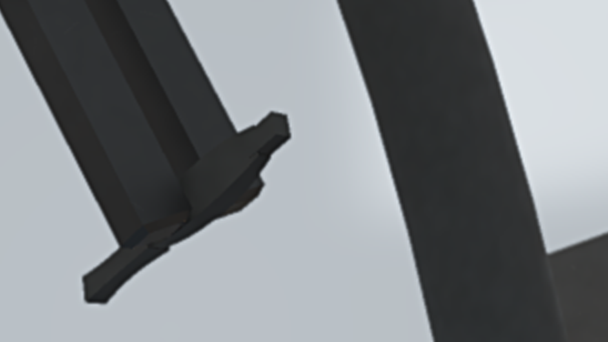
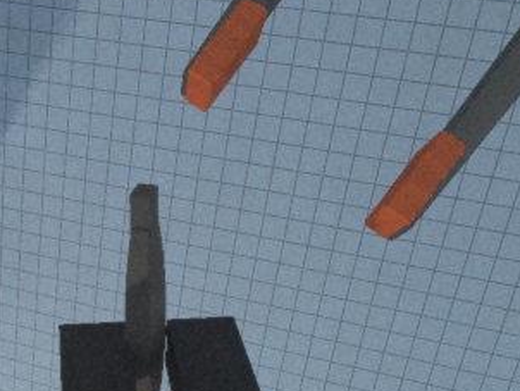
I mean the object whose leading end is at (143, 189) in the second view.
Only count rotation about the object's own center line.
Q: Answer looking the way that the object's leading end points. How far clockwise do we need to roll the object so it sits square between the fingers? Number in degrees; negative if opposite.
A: 23

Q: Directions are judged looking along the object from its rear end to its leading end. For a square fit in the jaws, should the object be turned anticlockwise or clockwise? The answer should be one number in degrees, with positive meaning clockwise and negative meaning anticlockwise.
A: 23

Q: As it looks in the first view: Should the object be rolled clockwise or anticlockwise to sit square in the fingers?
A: Anticlockwise
